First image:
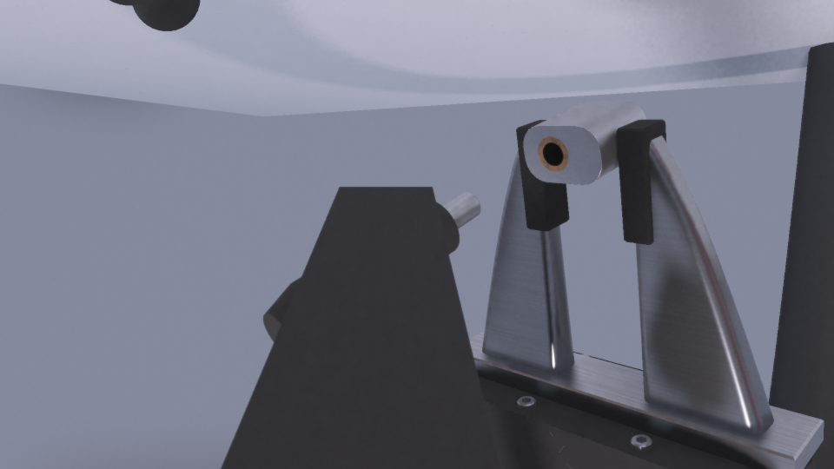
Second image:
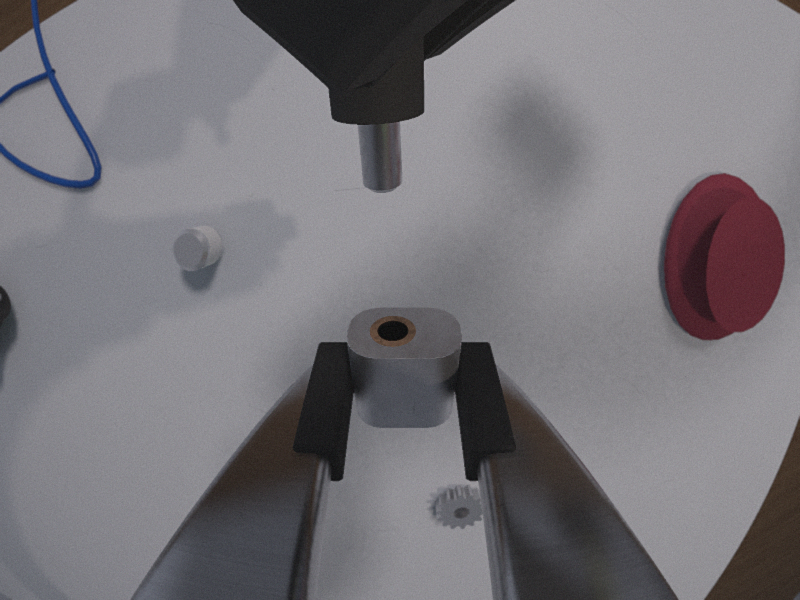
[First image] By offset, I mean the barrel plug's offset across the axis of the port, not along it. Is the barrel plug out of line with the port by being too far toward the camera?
No

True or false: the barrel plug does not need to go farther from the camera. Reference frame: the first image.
True

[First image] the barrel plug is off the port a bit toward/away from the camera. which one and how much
away, 1.4 mm

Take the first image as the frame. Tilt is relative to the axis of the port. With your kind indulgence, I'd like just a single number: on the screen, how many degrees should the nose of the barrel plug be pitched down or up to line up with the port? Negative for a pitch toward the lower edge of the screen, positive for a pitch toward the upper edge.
-4°

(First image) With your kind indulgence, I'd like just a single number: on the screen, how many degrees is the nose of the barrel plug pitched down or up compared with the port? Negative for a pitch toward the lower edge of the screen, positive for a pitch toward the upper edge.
+4°

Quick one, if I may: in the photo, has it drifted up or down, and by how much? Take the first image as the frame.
Down, 0.9 mm

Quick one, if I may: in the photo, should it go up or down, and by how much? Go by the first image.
Up, 0.9 mm

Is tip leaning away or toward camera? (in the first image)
toward
